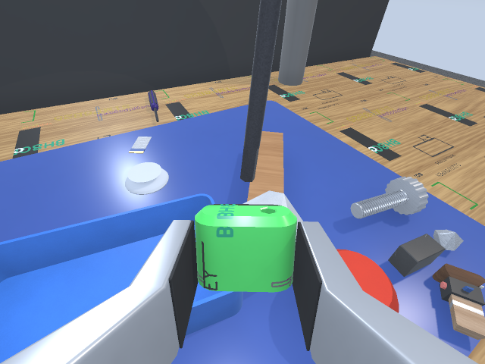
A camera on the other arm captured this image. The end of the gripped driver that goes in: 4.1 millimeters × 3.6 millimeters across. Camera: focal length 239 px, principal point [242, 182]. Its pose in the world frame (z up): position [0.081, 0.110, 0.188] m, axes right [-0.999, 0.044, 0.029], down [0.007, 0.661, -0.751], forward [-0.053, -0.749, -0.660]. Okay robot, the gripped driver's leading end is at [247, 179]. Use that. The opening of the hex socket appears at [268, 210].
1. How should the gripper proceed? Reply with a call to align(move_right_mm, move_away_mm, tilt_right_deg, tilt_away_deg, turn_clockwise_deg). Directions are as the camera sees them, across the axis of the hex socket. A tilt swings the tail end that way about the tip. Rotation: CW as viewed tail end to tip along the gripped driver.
align(6.0, -4.3, -7, 16, -19)
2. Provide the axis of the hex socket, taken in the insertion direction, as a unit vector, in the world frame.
[0.00, 0.44, -0.90]
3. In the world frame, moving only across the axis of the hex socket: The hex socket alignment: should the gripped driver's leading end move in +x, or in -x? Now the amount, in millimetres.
-x, 5.4 mm
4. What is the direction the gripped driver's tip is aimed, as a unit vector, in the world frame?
[0.08, 0.16, -0.98]
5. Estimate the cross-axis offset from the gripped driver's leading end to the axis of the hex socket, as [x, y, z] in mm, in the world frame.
[-5.4, 4.5, 2.2]
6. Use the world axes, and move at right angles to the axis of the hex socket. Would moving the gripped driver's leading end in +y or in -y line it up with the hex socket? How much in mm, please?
+y, 4.5 mm
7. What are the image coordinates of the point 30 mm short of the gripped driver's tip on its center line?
[263, 60]
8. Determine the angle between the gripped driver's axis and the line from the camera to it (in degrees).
59°
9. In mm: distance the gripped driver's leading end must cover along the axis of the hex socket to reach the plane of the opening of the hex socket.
7.4 mm
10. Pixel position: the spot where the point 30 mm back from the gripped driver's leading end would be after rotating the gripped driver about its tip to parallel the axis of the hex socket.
[248, 61]
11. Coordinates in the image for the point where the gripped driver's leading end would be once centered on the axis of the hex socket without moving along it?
[269, 183]
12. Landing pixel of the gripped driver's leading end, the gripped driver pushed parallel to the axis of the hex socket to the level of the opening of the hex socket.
[246, 203]
